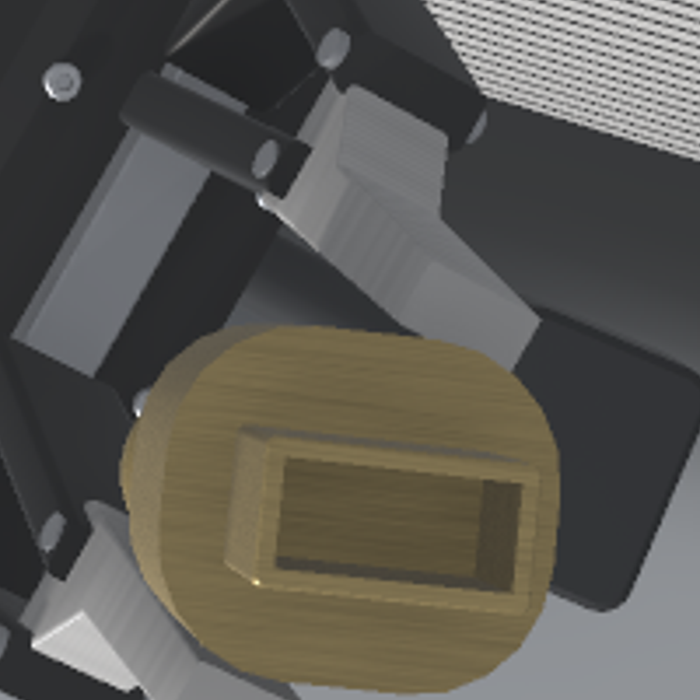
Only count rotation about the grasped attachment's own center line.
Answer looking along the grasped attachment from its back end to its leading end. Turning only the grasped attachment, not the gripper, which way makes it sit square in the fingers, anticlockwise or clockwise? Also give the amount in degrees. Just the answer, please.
22° anticlockwise
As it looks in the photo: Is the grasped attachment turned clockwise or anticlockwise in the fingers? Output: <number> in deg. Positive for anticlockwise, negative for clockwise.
22
